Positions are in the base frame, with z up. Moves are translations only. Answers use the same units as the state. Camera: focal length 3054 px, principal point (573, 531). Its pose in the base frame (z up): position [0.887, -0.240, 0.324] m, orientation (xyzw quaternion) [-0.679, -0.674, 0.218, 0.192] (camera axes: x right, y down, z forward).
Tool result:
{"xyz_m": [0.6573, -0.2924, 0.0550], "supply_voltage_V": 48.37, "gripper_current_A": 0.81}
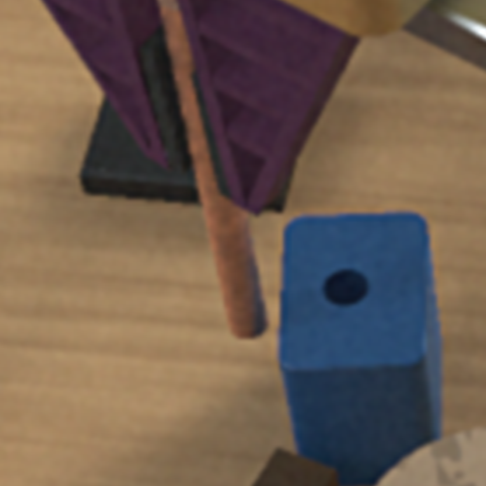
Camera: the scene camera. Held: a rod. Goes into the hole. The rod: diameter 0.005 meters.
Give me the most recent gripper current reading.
0.81 A
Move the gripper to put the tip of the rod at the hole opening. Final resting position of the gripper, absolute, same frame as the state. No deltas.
[0.6518, -0.2806, 0.0548]
